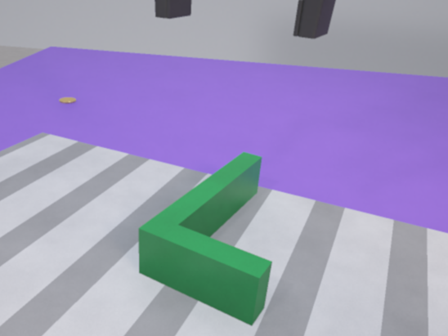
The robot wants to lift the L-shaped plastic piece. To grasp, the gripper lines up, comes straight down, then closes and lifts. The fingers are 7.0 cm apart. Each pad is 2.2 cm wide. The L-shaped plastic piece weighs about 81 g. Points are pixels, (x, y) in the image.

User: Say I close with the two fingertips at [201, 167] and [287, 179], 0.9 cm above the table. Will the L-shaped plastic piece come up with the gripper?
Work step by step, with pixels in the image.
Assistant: Way in: clear.
The fingers overlap it by 2.2 cm from their tips.
They meet a corner or a slope.
That's too steep for friction to hold.
Answer: No.
